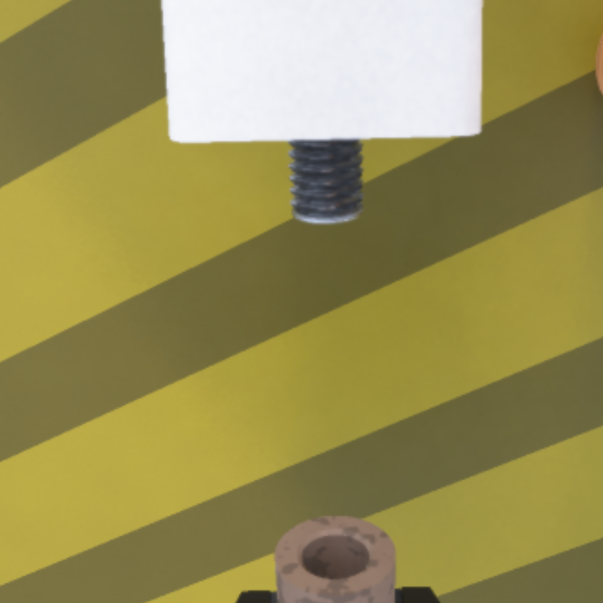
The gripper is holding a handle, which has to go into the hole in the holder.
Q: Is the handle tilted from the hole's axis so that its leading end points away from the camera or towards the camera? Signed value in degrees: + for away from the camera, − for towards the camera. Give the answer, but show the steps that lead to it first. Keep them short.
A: Leading end at [327, 213]
10 mm back along its center line: [325, 117]
If it were straight, that would be at [325, 117]
The difference has a component of 0.0 px towards the camera
At about 2.13 px/mm, that's 0.0 / 2.13 = 0.0 mm
Its back end leans asin(0.0 / 10) = 0° that way
Answer: 0
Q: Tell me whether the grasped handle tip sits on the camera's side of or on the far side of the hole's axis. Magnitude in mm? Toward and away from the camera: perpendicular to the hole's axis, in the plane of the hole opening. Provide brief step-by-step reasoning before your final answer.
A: Leading end at [327, 213], hole at [335, 553]
Gap along the axis ≈ 47.4 mm
Pushed straight in, it lands at [335, 553]
Its miss has a component of 0.0 px away from the camera
Scale that way ≈ 4.79 px/mm
Offset = 0.0 / 4.79 = 0.0 mm
Answer: 0.0 mm
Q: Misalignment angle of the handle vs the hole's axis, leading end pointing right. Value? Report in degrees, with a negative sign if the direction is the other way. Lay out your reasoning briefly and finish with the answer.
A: Leading end at [327, 213]
10 mm back along its center line: [325, 117]
If it were straight, that would be at [325, 117]
The difference has a component of 0.0 px right
At about 9.82 px/mm, that's 0.0 / 9.82 = 0.0 mm
Its back end leans asin(0.0 / 10) = 0° that way
Answer: 0
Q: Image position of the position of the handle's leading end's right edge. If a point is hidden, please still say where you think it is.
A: [362, 212]
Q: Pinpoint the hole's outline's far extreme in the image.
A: [334, 531]
